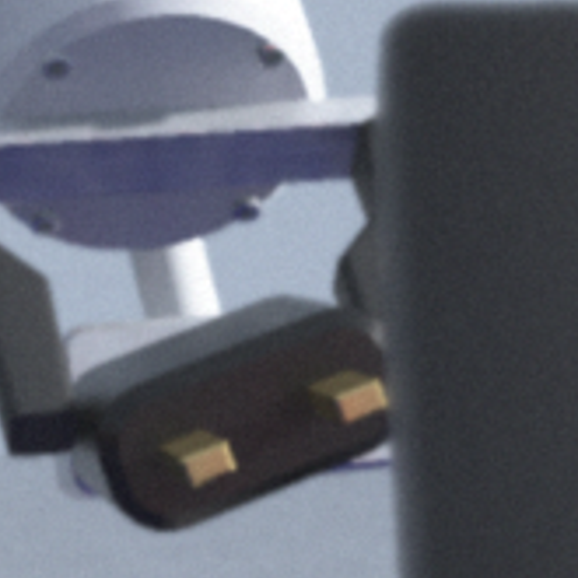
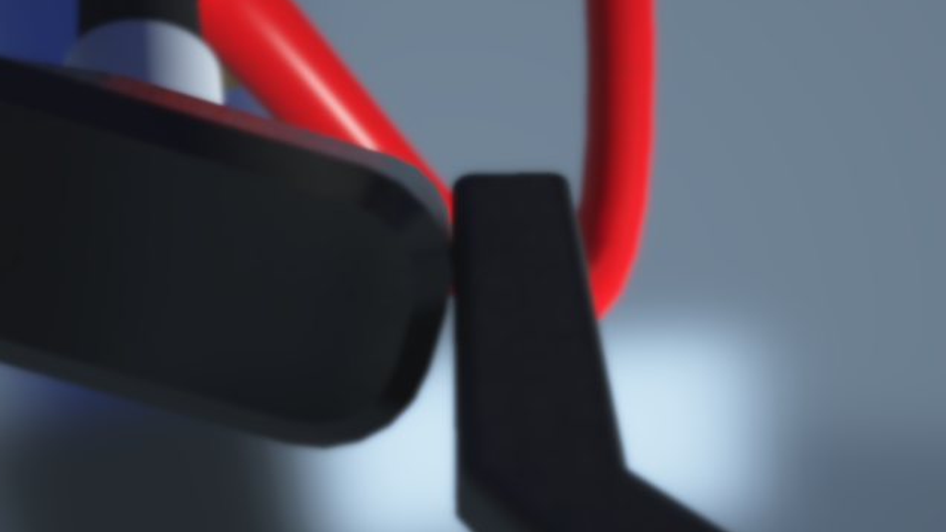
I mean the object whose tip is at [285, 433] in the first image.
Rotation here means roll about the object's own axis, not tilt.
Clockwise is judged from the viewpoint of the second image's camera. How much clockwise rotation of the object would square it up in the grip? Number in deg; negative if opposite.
-17
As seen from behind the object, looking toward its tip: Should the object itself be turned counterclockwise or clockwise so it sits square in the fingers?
Counterclockwise
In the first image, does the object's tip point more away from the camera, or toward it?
Toward
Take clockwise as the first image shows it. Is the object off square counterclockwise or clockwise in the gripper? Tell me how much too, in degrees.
Counterclockwise, 17 degrees
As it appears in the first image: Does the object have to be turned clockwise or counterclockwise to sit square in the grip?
Clockwise
